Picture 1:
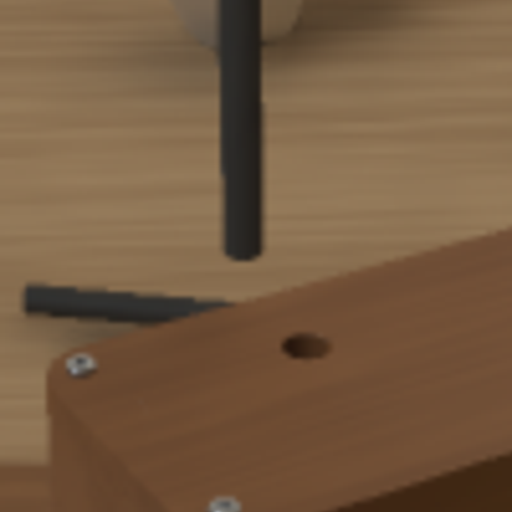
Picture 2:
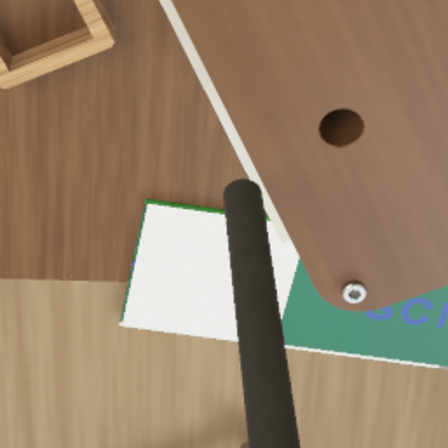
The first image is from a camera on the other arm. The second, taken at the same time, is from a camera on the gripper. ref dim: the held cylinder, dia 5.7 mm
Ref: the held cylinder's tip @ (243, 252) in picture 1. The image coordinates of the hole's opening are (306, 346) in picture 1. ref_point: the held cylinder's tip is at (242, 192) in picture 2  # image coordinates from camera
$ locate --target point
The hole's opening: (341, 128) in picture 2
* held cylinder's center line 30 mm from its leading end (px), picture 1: (240, 55)
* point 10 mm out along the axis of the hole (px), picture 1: (309, 281)
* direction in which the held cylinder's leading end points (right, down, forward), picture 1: [0.02, 0.89, 0.45]
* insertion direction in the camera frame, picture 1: [-0.02, 0.90, 0.44]
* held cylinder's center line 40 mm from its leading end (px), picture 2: (270, 411)
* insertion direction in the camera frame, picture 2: [0.00, -0.41, 0.91]
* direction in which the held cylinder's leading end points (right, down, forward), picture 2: [0.00, -0.45, 0.89]
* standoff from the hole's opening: 6 mm
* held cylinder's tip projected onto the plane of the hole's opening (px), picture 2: (239, 167)
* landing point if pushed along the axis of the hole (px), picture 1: (242, 292)

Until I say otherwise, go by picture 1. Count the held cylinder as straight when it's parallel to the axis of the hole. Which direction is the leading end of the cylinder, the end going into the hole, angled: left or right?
right

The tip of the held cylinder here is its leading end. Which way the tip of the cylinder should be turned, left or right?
It should be turned to the left.

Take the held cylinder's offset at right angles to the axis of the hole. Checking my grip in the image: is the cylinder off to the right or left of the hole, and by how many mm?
Left, 9 mm

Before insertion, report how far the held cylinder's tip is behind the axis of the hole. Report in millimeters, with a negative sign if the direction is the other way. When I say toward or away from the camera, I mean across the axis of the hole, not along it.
+14

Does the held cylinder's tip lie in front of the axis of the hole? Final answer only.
no
